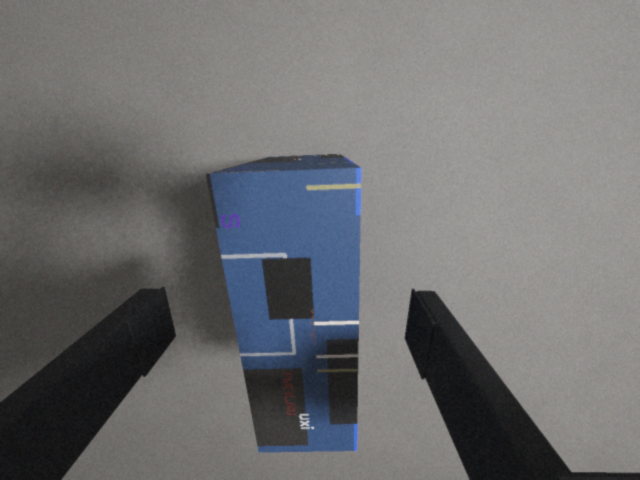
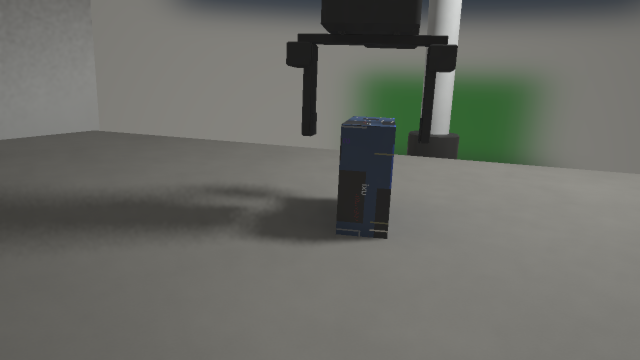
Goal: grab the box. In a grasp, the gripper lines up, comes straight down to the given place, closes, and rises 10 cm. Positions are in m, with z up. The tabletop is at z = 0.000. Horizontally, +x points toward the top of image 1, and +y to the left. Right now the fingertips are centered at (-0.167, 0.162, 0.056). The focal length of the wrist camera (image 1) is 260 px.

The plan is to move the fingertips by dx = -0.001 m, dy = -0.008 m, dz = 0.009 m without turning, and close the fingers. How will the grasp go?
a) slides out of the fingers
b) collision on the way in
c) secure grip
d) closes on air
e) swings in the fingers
c

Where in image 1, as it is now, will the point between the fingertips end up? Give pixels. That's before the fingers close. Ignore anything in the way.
(314, 337)

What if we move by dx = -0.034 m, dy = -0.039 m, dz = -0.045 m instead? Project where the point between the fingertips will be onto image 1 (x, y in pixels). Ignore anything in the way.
(376, 314)

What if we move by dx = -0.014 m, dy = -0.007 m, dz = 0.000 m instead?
(313, 348)
